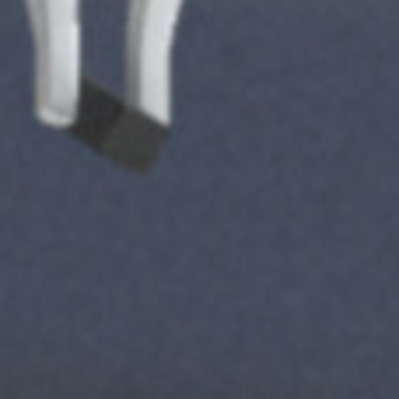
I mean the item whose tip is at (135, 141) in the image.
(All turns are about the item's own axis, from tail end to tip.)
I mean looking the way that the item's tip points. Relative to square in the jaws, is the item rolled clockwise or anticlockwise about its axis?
Anticlockwise
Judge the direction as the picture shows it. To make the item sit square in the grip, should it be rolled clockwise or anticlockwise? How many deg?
18° anticlockwise
